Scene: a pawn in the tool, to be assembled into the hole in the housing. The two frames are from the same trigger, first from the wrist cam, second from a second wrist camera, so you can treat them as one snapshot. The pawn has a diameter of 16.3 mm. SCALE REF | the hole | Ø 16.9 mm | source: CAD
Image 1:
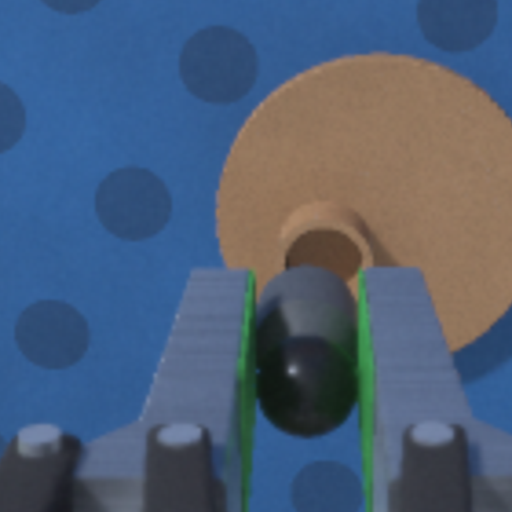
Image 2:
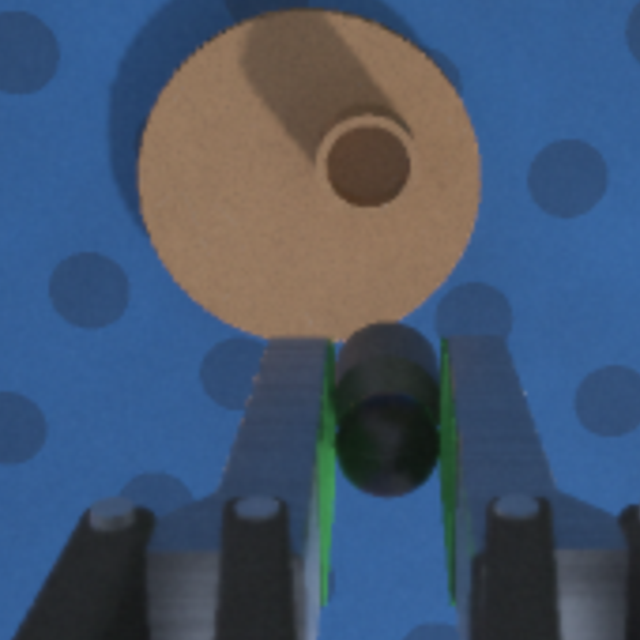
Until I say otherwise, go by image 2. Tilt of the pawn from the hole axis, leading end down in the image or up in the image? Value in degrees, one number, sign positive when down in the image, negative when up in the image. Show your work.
Leading end at (387, 369)
30 mm back along its center line: (387, 450)
If it were straight, that would be at (395, 450)
The difference has a component of 0.3 px up in the image
At about 6.8 px/mm, that's 0.3 / 6.8 = 0.0 mm
Its rear end leans asin(0.0 / 30) = 0° that way
Final answer: 0

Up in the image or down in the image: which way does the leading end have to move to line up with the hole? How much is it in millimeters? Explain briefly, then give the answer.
Leading end at (387, 369), hole at (368, 166)
Gap along the axis ≈ 68.5 mm
Pushed straight in, it lands at (374, 246)
Its miss has a component of 79.7 px down in the image
Scale that way ≈ 4.81 px/mm
Offset = 79.7 / 4.81 = 16.6 mm
Final answer: 16.6 mm up

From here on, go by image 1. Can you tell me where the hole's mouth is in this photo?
(324, 265)

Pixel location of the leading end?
(306, 312)

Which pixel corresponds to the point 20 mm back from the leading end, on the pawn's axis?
(306, 362)

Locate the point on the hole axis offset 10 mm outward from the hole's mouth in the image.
(322, 282)

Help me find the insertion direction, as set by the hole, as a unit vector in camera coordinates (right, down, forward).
[0.03, -0.27, 0.96]

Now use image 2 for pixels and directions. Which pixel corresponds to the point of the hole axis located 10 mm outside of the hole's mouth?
(369, 178)

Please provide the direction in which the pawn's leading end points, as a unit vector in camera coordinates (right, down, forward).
[-0.01, -0.27, 0.96]

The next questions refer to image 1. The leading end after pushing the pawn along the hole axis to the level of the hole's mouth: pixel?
(318, 190)

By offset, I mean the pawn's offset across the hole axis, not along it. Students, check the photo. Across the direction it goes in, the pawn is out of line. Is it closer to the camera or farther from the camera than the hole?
Closer

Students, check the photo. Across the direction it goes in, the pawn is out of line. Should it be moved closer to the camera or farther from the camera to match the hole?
Farther
